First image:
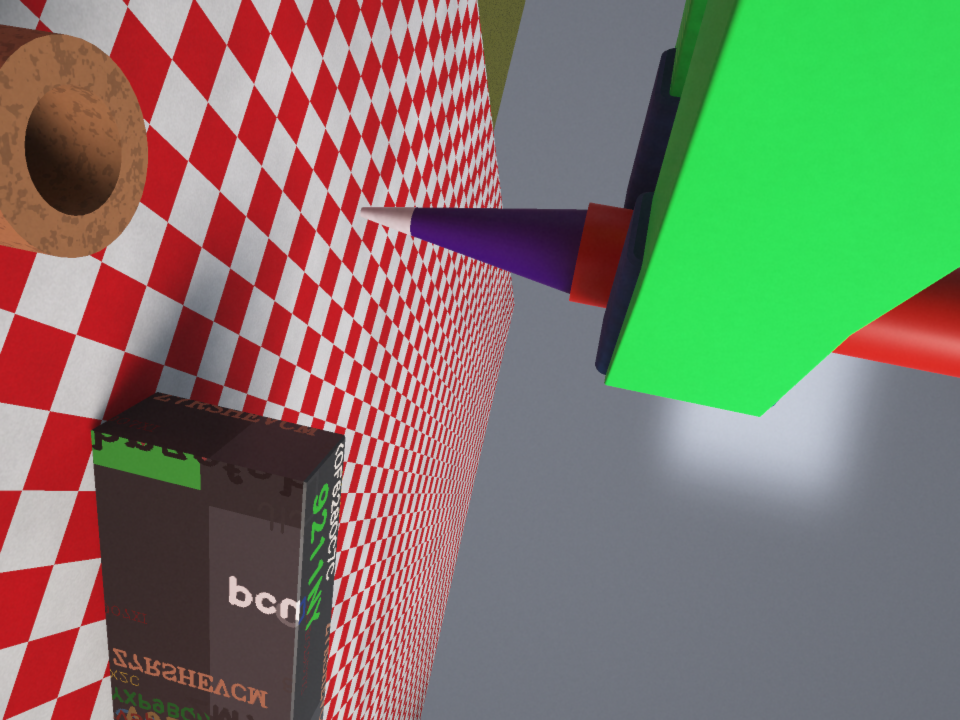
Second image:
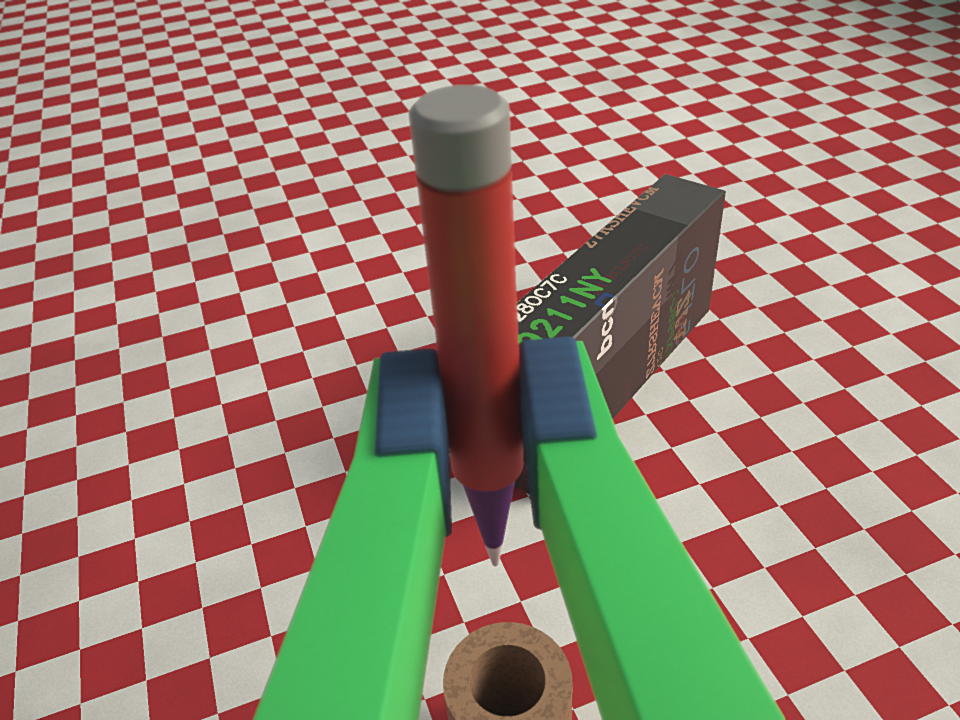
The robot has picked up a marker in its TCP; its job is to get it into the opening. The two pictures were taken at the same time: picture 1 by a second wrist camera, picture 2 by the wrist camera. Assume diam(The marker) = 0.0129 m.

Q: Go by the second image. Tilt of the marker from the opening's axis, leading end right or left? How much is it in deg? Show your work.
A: Leading end at (495, 563)
50 mm back along its center line: (480, 380)
If it were straight, that would be at (479, 380)
The difference has a component of 1.0 px right
At about 6.12 px/mm, that's 1.0 / 6.12 = 0.2 mm
Its tail end leans asin(0.2 / 50) = 0° that way
=> 0°
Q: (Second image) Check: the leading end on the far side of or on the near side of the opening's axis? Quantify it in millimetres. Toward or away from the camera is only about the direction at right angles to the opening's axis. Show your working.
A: The second image: leading end at (495, 563), opening at (507, 679)
The first image: leading end at (361, 211), opening at (77, 152)
Let g be the gap along the axis, d the offset away from the second image's camera, and s the offset to the right in the second image
s ≈ -0.5 mm
In the second image it looks 21.9 mm out along the axis: 0.48 g + 0.88 d = 21.9
In the first image it looks 33.0 mm out along the axis: 0.76 g + 0.5 d - 0.41 s = 33.0
Solving: g = 41.8 mm, d = 2.1 mm
=> 2.1 mm to the far side
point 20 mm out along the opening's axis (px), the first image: (208, 176)
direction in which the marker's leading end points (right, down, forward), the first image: [-0.97, -0.21, 0.13]
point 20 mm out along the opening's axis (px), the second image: (503, 632)
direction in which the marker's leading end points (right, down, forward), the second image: [0.07, 0.76, 0.65]
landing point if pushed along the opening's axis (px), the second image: (504, 670)
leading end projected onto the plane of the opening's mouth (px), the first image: (87, 161)
